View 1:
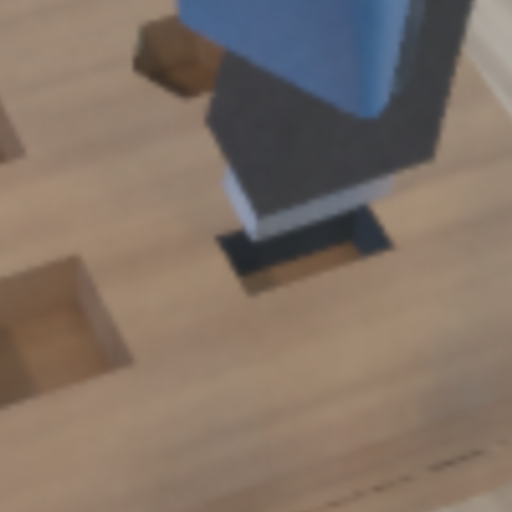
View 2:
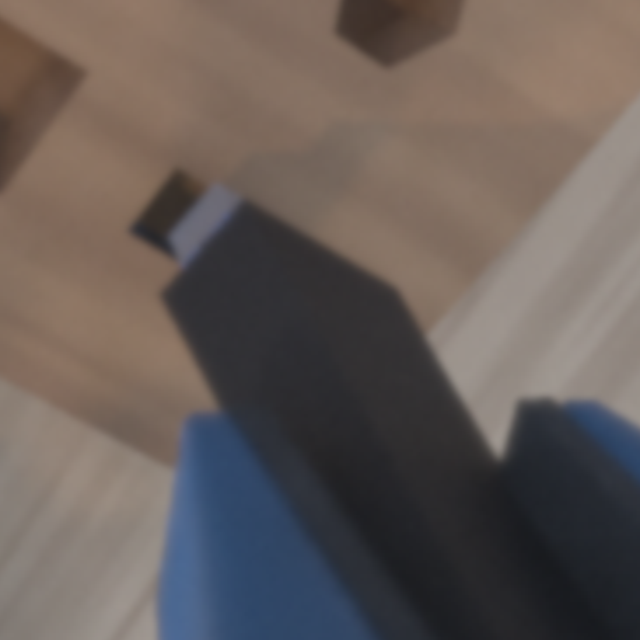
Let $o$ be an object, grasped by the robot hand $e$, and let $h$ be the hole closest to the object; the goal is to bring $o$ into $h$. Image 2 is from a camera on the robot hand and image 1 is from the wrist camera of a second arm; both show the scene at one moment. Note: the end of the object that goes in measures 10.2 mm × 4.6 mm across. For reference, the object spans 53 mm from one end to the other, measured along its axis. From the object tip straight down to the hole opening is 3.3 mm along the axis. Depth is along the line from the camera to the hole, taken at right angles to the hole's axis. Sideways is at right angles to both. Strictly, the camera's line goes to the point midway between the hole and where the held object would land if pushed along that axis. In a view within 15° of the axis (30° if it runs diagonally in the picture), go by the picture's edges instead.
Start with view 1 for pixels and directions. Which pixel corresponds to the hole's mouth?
(305, 242)

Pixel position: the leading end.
(305, 193)

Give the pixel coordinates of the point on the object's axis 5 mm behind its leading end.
(315, 152)

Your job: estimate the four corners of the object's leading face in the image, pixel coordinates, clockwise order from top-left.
(226, 189), (355, 146), (384, 197), (254, 242)

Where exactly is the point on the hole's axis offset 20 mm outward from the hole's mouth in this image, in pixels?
(332, 37)

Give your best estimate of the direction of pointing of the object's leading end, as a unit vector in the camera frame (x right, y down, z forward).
[-0.02, 0.53, 0.85]

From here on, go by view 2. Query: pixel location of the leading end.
(250, 241)

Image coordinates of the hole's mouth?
(213, 236)

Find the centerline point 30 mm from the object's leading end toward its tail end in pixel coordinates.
(413, 535)

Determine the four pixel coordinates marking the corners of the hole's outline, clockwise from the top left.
(176, 166), (299, 241), (248, 304), (125, 231)

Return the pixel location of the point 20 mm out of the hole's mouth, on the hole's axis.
(333, 374)

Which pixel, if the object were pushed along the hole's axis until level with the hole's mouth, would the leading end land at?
(232, 222)

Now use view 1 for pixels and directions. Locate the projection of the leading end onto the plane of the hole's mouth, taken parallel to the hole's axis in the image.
(301, 224)

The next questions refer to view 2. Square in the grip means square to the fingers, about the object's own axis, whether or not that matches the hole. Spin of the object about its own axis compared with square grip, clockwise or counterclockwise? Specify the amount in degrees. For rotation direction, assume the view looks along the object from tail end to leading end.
Clockwise, 30°

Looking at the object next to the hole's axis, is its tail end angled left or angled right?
Left

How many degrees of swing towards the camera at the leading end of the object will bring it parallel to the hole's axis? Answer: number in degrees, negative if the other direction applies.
-2

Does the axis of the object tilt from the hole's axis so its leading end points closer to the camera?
Yes

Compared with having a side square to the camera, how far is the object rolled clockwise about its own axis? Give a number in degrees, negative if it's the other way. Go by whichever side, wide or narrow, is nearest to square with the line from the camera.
-25

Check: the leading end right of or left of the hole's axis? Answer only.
Right

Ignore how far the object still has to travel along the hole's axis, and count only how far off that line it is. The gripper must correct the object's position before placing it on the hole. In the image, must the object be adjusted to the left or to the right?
To the left

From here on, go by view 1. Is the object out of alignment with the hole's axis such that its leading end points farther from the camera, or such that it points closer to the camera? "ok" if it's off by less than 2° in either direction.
Farther

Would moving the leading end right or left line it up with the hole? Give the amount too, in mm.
Right, 0.4 mm

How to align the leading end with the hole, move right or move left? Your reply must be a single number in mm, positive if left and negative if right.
-0.4
